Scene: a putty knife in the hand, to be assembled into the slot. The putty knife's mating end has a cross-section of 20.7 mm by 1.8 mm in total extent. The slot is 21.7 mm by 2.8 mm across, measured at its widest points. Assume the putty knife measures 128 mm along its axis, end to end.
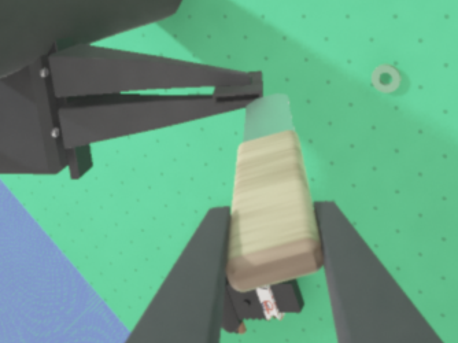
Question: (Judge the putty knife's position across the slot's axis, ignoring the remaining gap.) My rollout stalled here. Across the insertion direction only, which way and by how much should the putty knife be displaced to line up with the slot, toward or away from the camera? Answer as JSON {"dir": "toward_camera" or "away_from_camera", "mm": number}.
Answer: {"dir": "away_from_camera", "mm": 2}
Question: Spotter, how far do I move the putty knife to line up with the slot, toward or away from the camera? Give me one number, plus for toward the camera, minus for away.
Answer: -2 mm
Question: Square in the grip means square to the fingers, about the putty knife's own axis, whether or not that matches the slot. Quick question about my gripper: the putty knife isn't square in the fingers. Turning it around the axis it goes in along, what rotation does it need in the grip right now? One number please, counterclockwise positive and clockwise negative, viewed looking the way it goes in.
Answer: -13°
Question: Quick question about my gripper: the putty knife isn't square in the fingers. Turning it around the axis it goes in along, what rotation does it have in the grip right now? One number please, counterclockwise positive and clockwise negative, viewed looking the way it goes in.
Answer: 13°
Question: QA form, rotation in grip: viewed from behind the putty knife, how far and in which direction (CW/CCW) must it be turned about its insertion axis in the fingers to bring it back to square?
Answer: 13° CW
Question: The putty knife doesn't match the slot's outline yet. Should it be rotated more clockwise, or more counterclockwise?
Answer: It should be rotated more clockwise.
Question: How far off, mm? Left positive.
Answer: -14 mm
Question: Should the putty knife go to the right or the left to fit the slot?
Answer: It should go to the left.
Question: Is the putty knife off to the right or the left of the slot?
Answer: It's off to the right.
